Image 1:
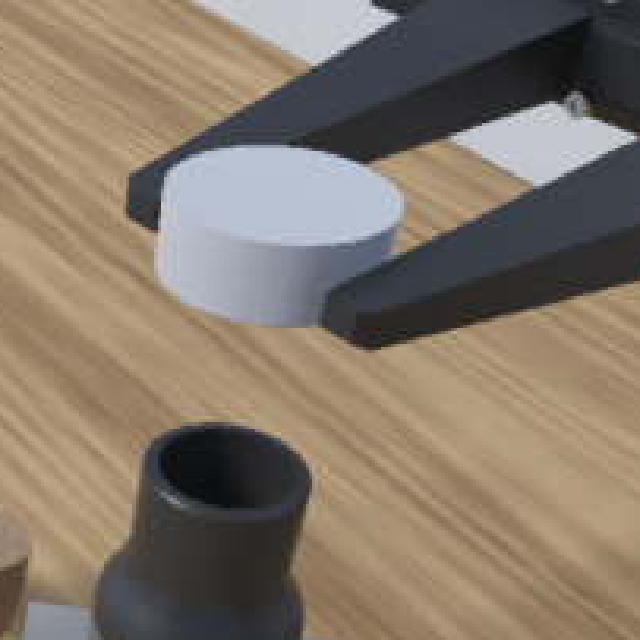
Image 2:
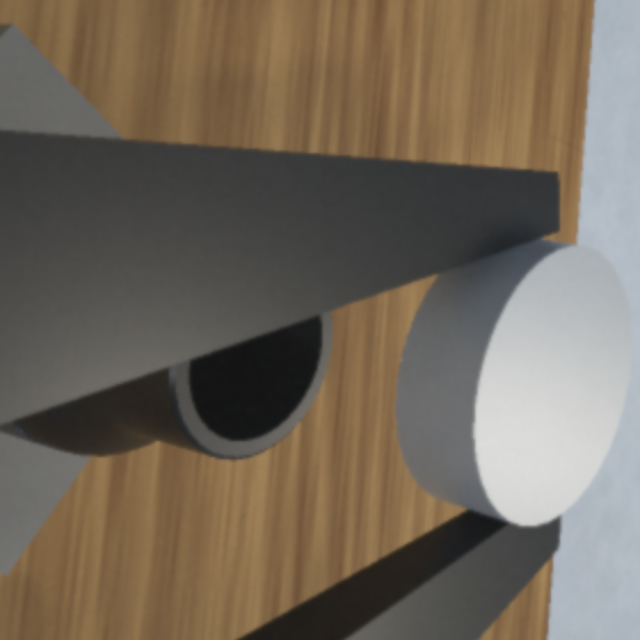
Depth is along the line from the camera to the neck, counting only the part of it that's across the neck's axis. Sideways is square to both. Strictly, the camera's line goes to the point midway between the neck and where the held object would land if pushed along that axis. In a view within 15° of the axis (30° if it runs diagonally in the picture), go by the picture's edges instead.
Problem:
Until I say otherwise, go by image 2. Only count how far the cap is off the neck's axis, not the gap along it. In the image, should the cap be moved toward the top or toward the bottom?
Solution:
Bottom

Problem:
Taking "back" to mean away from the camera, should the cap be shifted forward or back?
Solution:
forward

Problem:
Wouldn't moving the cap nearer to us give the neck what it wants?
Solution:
Yes

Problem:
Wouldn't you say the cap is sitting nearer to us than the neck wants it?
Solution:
No

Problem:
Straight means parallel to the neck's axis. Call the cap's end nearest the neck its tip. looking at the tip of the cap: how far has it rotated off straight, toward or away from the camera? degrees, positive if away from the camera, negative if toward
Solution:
-2°

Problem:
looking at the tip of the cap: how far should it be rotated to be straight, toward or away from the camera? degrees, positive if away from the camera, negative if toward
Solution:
+2°
